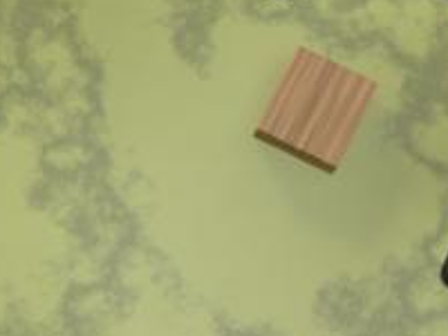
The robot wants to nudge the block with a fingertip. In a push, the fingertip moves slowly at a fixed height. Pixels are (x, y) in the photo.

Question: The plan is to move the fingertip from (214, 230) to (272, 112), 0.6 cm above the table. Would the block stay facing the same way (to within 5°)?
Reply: No
